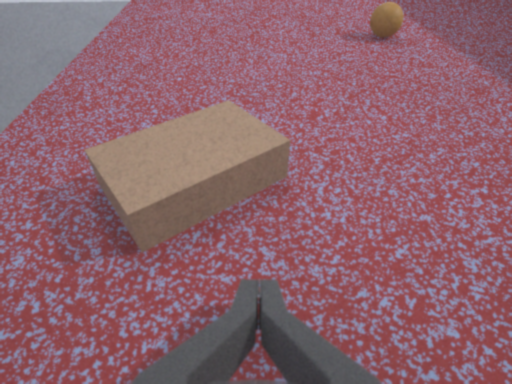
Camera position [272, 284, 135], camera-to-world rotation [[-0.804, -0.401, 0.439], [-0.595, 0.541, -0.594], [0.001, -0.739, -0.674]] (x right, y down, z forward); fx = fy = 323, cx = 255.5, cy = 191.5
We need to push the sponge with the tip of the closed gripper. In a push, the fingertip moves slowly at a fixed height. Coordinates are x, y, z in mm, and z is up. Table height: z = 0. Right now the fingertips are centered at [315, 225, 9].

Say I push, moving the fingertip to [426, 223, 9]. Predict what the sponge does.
It slides, and turns clockwise by about 40° (seen from above).

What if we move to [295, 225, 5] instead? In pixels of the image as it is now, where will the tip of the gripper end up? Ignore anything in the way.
[298, 325]

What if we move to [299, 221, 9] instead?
[294, 307]

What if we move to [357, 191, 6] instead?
[233, 211]

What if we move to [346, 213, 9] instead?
[222, 242]
